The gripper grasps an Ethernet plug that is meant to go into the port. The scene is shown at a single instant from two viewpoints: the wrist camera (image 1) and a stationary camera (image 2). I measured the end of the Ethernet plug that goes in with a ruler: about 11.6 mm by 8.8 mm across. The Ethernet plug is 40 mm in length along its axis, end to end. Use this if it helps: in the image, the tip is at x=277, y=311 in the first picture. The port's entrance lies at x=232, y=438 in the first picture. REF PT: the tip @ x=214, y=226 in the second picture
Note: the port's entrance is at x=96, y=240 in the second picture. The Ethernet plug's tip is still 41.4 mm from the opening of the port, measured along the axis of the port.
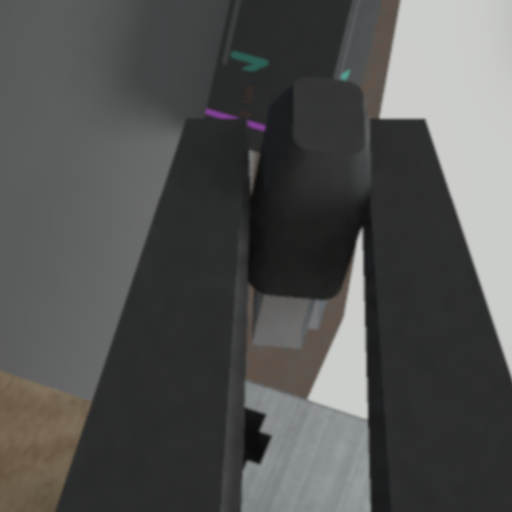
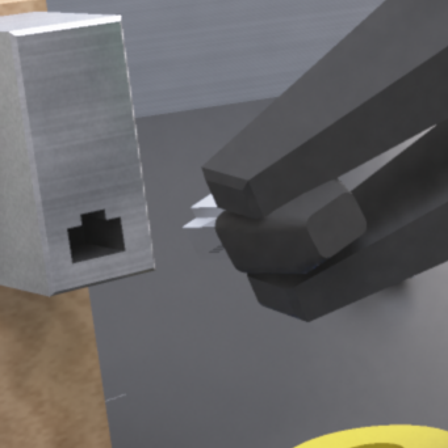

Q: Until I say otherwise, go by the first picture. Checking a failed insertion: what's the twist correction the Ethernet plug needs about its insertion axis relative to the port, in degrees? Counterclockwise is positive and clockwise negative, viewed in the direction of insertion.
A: -19°

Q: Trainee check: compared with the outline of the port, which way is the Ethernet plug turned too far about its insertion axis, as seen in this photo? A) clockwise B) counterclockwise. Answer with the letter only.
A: B
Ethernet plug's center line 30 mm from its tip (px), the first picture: x=314, y=170
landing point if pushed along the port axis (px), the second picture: x=93, y=206

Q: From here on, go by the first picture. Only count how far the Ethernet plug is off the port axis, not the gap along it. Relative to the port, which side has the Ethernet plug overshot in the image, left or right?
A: Right
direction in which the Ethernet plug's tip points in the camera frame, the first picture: [-0.16, 0.63, 0.76]

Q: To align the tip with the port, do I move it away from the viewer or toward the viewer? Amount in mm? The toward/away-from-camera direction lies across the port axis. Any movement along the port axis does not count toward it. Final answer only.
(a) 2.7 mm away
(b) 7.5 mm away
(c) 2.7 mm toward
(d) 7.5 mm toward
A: a

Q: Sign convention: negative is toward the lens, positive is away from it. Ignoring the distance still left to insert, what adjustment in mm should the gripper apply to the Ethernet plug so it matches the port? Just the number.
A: 2.7
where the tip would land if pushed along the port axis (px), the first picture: x=271, y=454
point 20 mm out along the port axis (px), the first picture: x=232, y=375
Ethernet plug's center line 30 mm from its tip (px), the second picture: x=304, y=225
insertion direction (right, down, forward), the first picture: [-0.04, 0.64, 0.77]
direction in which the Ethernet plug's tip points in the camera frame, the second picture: [-0.68, -0.04, 0.74]
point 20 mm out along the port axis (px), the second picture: x=152, y=250

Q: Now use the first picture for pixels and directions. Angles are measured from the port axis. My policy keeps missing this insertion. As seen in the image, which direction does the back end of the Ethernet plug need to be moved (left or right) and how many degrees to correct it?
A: Left, 7 degrees

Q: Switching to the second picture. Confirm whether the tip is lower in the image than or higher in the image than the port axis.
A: higher

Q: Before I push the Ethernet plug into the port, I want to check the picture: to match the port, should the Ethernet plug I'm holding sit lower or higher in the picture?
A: lower

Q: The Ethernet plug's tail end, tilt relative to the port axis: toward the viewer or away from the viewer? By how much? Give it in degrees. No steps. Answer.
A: toward, 5°

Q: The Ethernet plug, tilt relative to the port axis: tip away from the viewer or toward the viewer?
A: away
